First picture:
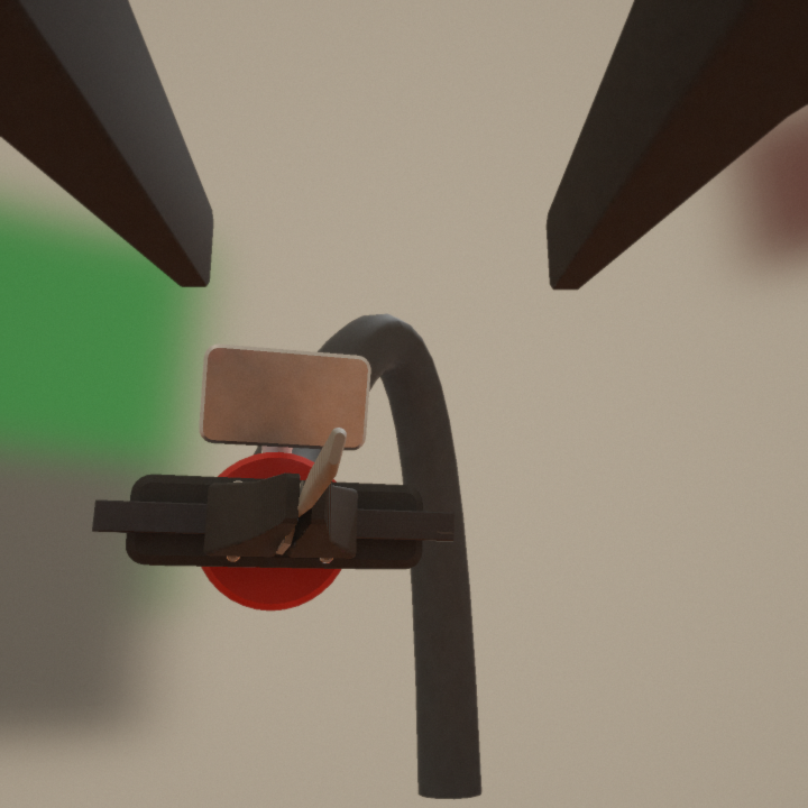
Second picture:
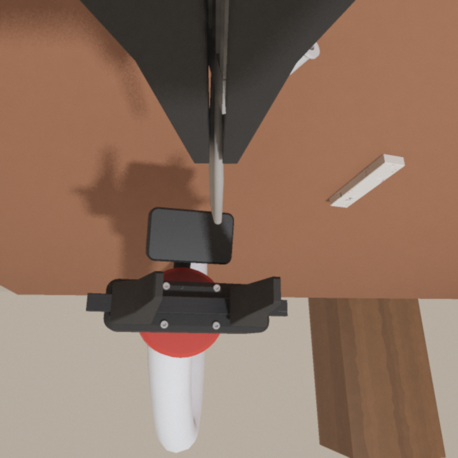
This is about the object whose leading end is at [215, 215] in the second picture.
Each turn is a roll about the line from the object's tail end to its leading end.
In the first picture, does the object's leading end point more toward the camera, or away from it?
toward
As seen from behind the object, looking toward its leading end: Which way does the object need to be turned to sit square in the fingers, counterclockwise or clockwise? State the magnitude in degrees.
clockwise, 13°
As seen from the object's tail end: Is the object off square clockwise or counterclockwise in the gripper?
counterclockwise
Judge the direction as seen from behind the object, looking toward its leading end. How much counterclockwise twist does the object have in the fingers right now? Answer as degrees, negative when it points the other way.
13
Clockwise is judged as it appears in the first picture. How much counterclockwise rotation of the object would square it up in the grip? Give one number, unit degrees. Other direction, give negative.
13
